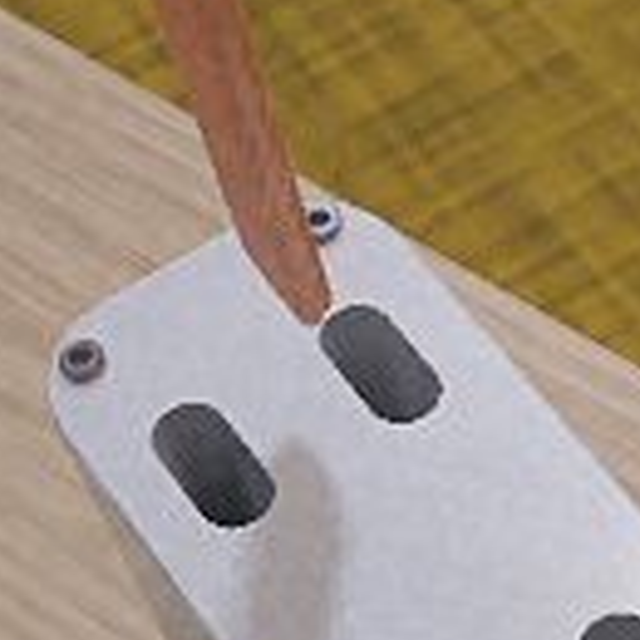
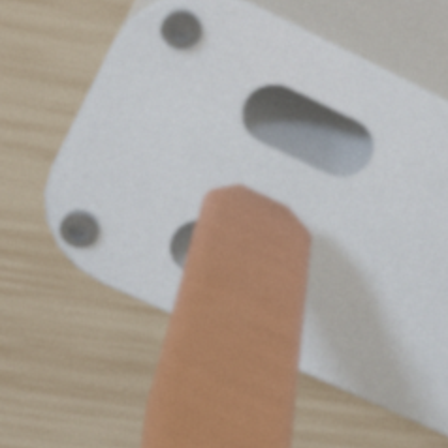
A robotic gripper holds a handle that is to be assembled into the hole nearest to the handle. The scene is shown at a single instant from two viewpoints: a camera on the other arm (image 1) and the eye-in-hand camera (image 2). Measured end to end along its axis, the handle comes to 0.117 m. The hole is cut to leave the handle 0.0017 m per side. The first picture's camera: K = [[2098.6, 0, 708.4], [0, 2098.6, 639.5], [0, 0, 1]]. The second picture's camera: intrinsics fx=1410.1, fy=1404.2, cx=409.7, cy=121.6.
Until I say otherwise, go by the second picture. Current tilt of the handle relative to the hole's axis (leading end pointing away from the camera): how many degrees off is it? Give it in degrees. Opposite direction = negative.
-1

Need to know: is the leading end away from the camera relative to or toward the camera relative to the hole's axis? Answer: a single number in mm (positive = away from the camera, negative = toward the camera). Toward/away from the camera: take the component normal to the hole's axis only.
4

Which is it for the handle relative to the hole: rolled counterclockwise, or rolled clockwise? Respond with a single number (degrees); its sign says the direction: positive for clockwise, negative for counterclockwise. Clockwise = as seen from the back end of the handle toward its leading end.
0

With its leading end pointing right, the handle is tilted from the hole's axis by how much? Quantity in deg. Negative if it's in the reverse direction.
1
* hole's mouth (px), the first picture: (379, 363)
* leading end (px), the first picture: (296, 299)
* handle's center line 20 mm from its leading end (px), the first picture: (242, 141)
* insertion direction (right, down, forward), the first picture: [0.02, 0.47, 0.88]
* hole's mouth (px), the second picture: (308, 131)
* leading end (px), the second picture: (260, 203)
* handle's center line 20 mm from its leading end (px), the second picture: (241, 304)
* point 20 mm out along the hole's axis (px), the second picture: (301, 212)
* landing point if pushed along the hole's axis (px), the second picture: (267, 159)
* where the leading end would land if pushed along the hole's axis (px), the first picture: (320, 374)
